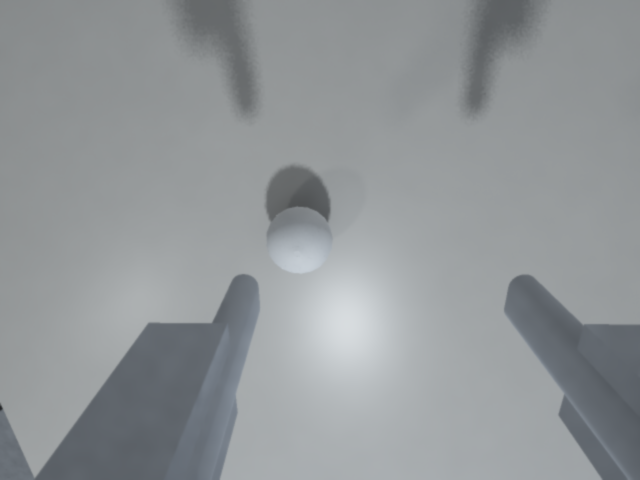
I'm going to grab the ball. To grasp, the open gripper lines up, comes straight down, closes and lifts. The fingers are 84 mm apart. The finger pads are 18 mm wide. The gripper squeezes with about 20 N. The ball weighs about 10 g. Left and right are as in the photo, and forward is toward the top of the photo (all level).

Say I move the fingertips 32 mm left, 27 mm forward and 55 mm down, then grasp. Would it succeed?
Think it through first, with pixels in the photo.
Open fingertips: (204, 180) and (392, 179)
Their height above the table: 19 mm
Way in: clear.
Between the pads: nothing. They close 6 mm to the side of it.
Answer: No.

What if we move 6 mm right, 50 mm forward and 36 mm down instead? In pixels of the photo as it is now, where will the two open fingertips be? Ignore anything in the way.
(282, 134) and (505, 132)

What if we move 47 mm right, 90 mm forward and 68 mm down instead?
(386, 24) and (591, 21)

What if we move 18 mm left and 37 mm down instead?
(231, 252) and (426, 252)
